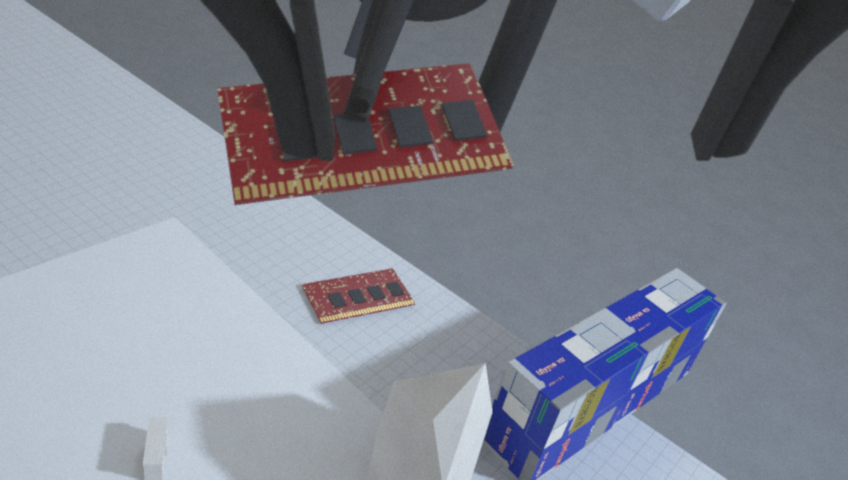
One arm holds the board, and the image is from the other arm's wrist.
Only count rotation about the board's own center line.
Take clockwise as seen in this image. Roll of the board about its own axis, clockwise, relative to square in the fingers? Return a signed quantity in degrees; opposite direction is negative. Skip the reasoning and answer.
-14

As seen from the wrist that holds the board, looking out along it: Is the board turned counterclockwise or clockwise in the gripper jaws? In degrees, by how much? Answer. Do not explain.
Clockwise, 14 deg

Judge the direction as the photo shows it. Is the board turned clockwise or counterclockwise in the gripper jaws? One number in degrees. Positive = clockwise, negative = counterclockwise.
-14

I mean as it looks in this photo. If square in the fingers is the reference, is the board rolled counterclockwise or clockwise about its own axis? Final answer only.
Counterclockwise
